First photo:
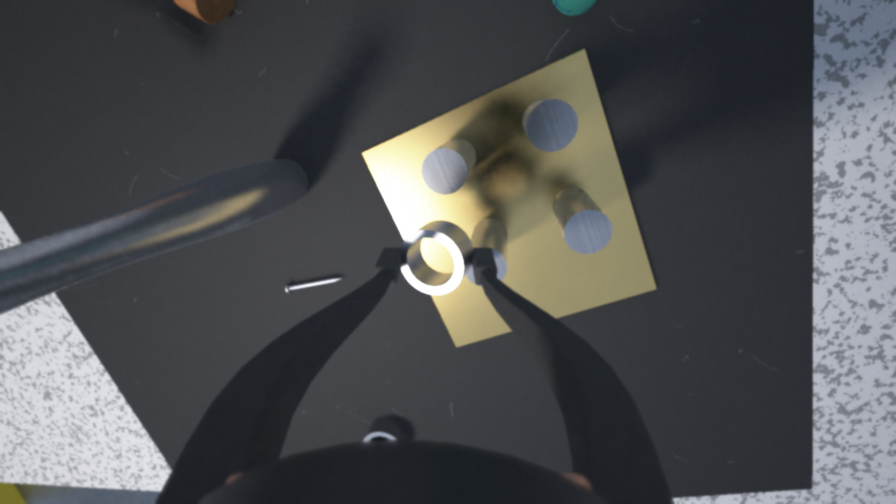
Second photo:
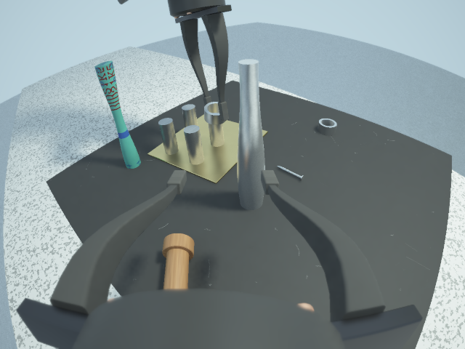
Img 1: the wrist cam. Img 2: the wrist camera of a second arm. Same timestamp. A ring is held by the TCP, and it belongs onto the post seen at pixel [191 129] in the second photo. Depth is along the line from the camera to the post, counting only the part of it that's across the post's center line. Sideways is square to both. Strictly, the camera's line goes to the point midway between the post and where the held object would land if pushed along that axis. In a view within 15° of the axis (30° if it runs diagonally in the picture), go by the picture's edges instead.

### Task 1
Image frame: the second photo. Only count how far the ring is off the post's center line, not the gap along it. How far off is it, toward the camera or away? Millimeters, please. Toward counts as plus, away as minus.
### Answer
-12.8 mm

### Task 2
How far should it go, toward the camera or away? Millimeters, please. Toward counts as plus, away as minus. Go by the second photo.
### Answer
+12.8 mm

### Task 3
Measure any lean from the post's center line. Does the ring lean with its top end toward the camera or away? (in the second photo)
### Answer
toward

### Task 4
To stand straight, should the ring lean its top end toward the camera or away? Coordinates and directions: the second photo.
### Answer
away

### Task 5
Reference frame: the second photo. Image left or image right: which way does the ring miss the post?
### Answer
Image right

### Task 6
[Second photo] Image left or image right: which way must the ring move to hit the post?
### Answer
Image left

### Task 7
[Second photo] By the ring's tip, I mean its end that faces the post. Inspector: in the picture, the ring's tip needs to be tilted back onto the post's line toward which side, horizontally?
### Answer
Right

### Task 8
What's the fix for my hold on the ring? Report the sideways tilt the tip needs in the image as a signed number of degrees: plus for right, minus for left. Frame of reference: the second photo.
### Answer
6°
